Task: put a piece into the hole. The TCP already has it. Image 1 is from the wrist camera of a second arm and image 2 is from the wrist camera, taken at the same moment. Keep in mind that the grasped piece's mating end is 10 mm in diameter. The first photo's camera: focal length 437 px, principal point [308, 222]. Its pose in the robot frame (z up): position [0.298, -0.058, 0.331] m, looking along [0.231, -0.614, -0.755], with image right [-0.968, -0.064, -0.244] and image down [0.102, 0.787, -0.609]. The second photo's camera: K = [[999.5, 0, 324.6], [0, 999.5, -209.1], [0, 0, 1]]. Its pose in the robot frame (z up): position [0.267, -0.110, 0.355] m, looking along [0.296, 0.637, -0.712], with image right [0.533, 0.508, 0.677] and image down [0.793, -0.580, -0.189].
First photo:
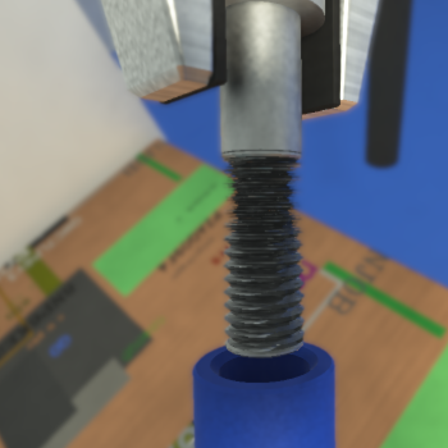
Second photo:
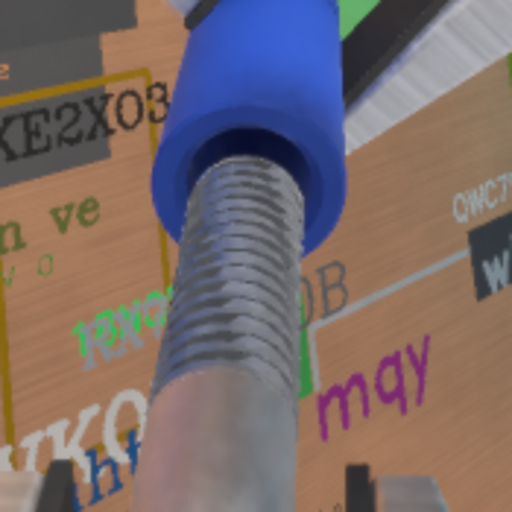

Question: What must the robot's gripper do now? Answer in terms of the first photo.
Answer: It's lined up and straight, so push it straight in.
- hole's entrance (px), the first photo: [264, 360]
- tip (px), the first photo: [265, 344]
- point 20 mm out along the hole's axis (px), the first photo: [261, 198]
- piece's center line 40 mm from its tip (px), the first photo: [259, 12]
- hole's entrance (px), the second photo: [248, 190]
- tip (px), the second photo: [246, 203]
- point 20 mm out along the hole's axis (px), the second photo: [228, 369]
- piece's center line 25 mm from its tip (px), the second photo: [218, 457]
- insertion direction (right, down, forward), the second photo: [-0.01, -0.23, 0.97]
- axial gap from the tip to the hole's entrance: 2 mm
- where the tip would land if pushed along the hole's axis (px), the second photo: [248, 189]
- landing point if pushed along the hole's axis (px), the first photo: [265, 360]
